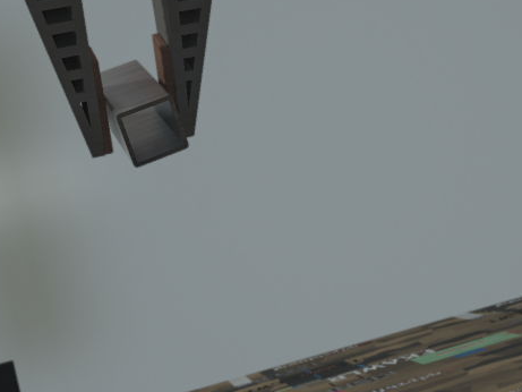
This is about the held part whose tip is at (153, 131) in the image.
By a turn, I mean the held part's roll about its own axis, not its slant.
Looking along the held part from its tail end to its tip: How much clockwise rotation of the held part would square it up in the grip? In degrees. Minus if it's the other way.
-9
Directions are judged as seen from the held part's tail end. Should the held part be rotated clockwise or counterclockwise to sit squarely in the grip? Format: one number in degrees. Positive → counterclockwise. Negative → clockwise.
9
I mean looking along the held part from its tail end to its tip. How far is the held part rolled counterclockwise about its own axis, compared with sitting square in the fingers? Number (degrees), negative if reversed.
-9
